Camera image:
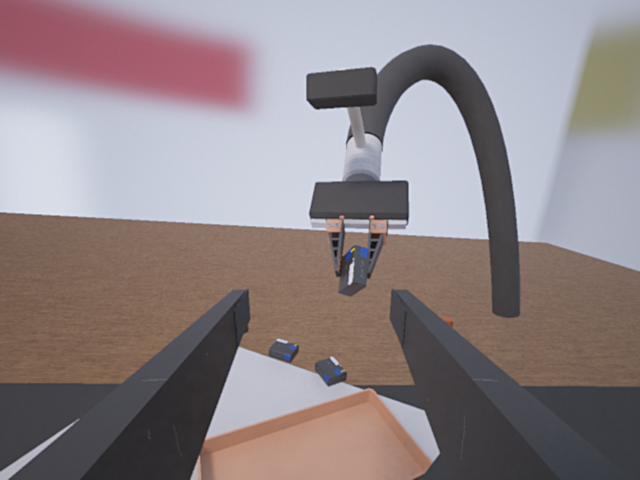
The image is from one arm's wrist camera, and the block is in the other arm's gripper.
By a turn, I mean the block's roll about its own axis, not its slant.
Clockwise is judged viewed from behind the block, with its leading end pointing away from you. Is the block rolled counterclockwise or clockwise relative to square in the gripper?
counterclockwise

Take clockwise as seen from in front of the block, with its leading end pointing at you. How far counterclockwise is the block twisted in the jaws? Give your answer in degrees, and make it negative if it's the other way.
-30
